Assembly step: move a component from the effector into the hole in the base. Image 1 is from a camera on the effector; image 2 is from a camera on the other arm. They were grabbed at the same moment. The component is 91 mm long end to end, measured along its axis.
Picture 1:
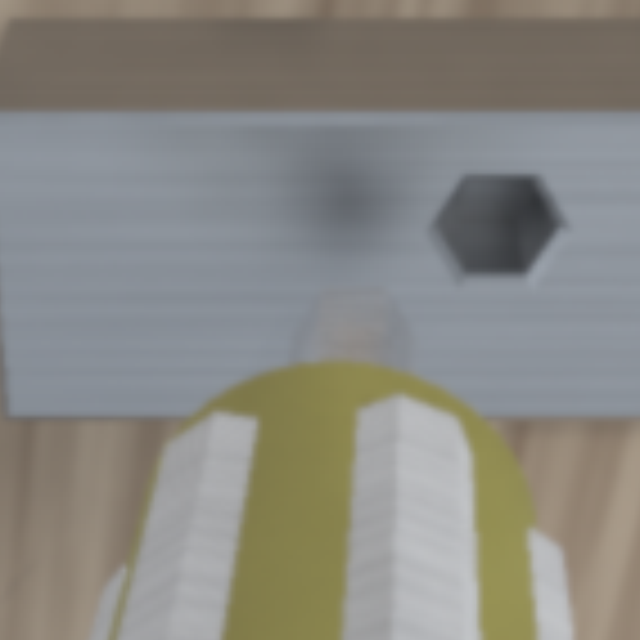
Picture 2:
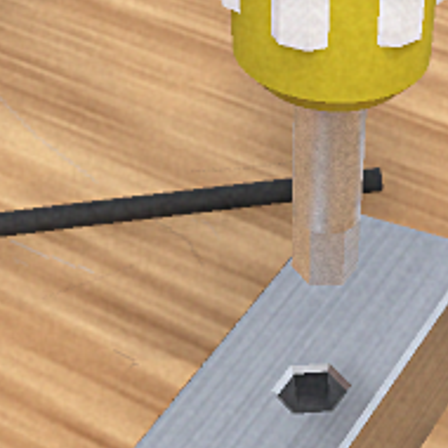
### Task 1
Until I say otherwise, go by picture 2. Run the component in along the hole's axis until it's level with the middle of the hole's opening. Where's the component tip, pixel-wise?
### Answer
(329, 333)

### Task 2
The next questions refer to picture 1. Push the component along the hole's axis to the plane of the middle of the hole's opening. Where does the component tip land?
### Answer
(351, 268)

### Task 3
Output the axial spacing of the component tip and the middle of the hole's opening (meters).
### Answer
0.0122 m

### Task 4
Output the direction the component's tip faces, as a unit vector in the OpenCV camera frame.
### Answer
[0.05, -0.46, 0.89]

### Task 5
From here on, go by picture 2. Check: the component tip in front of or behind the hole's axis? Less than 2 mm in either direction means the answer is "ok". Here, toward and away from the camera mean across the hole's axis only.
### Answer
behind

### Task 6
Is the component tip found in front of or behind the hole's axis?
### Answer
behind

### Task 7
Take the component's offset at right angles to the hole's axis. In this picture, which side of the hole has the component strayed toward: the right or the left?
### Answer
It has strayed toward the right.

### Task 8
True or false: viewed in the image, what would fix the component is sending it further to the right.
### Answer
False

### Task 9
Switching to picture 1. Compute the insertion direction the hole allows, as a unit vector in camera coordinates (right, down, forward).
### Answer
[0.00, -0.52, 0.85]

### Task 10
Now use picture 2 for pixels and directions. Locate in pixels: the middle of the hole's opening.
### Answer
(311, 388)

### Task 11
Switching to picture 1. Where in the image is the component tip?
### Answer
(354, 333)

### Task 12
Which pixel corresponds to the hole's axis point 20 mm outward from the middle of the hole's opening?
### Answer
(520, 341)

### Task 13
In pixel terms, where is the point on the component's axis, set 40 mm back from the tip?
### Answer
(335, 581)

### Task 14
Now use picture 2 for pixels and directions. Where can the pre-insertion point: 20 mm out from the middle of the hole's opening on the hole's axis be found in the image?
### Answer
(301, 281)

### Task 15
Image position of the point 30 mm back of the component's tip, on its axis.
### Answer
(330, 82)

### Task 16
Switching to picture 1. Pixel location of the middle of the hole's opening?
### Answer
(499, 232)

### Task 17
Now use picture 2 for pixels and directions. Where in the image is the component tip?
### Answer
(324, 270)

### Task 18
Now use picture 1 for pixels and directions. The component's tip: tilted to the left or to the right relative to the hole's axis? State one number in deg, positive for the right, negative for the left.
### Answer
2
